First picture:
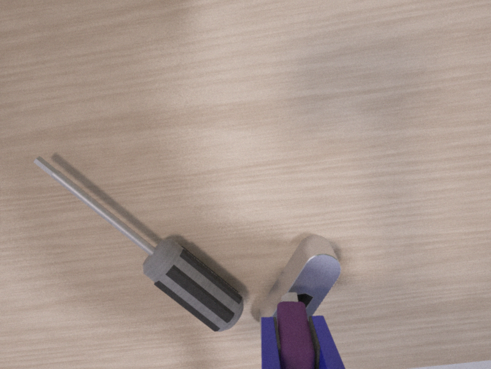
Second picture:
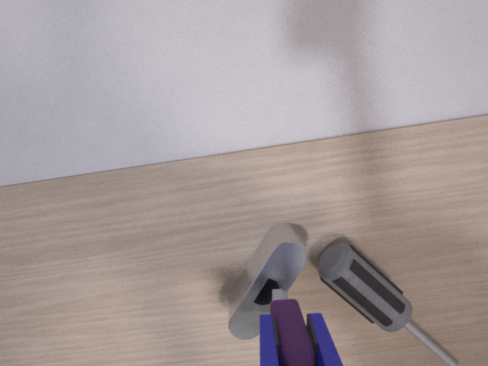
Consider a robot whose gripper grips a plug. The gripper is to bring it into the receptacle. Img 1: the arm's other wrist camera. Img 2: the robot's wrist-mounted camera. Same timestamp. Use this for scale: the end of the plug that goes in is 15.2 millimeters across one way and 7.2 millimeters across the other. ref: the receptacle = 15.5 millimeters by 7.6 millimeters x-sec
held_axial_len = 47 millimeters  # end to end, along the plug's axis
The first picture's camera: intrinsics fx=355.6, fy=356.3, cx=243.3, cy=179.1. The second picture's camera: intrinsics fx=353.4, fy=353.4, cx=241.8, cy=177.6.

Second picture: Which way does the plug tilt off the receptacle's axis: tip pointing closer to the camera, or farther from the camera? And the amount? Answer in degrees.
Closer, 1°
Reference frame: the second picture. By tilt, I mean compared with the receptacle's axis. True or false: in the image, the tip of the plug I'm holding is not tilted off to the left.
False
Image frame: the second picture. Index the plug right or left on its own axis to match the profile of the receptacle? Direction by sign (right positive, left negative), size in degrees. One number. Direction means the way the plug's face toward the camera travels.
29
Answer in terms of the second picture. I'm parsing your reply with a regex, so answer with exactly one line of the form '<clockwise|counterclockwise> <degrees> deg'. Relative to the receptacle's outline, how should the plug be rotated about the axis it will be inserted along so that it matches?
clockwise 29 deg
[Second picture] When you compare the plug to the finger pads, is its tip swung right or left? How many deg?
Left, 3°
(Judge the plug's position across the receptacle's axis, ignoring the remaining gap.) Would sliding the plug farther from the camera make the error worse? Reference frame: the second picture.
Yes
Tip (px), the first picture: [288, 306]
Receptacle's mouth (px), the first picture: [298, 305]
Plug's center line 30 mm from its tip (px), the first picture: [294, 351]
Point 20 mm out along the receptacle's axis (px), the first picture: [304, 334]
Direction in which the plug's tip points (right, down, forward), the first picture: [0.04, -0.27, 0.96]
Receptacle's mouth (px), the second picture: [267, 293]
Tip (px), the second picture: [279, 301]
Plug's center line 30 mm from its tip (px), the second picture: [292, 350]
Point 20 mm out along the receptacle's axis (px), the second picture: [272, 321]
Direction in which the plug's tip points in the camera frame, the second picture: [-0.07, -0.32, 0.94]
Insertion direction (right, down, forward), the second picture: [-0.04, -0.31, 0.95]
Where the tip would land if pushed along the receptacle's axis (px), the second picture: [278, 297]
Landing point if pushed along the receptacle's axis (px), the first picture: [287, 301]
